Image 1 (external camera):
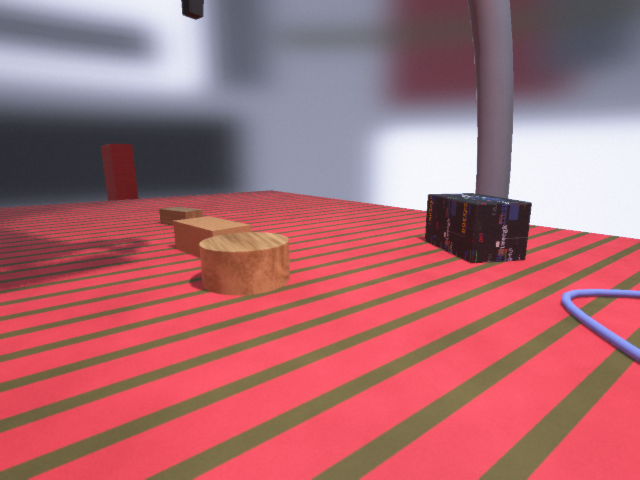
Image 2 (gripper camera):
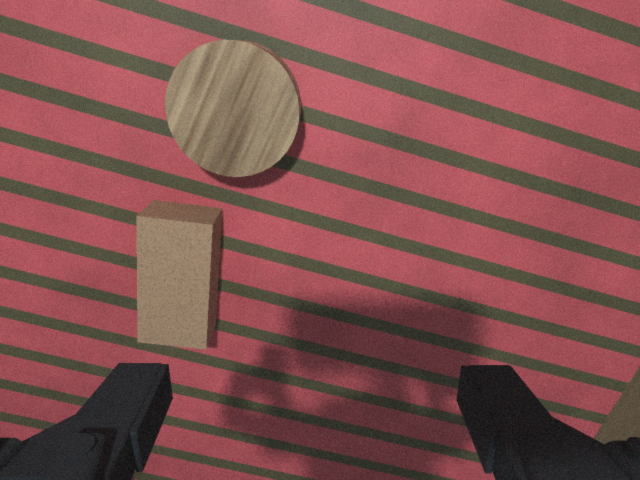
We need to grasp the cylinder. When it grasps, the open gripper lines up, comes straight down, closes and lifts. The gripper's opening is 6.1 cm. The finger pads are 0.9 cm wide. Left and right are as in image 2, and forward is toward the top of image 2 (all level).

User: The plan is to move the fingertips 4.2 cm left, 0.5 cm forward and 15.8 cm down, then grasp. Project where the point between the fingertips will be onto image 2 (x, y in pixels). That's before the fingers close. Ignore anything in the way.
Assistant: [233, 174]

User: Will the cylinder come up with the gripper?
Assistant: No.

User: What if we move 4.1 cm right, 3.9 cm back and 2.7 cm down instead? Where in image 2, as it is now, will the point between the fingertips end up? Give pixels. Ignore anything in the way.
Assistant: [455, 431]

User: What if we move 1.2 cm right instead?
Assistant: [372, 381]

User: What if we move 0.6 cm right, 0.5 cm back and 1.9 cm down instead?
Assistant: [338, 351]

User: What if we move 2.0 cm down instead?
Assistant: [315, 331]
